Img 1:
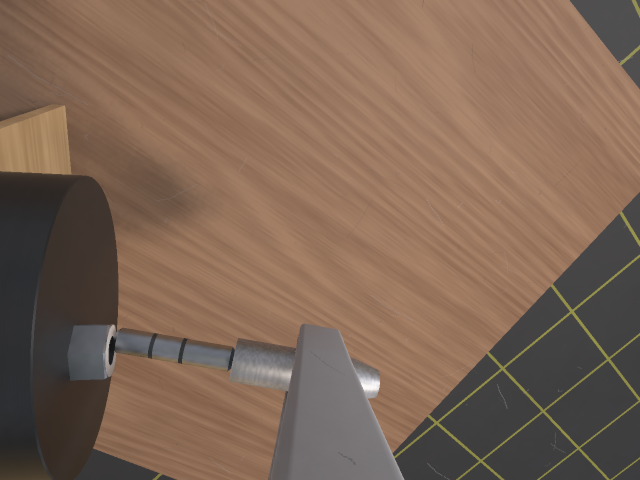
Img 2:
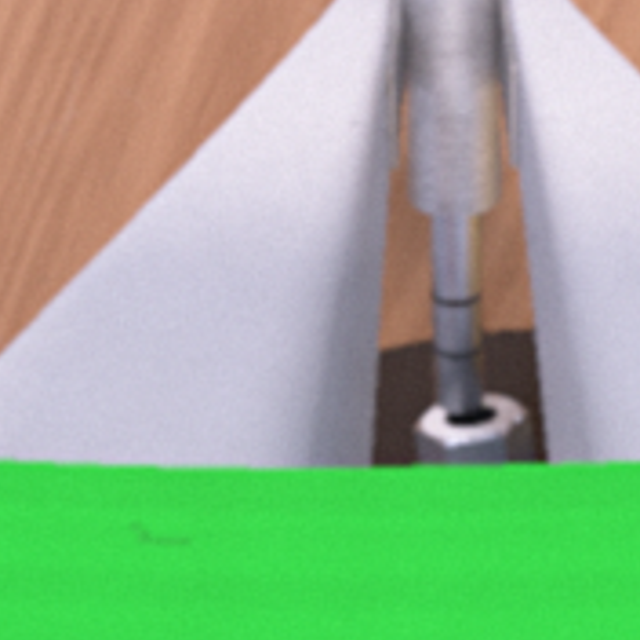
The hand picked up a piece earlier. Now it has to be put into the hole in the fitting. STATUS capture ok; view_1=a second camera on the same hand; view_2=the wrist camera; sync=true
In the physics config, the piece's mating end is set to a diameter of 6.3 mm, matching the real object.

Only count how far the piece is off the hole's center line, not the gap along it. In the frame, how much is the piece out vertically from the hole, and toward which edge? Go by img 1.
2.7 mm, toward the top edge
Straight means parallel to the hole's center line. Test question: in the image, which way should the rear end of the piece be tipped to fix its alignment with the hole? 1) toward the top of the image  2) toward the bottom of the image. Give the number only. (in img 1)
1
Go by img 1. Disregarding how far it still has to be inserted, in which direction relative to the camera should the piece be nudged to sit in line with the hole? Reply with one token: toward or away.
toward
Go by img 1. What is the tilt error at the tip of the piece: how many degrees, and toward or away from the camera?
5° away from the camera
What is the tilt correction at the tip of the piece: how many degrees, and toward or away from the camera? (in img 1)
5° toward the camera
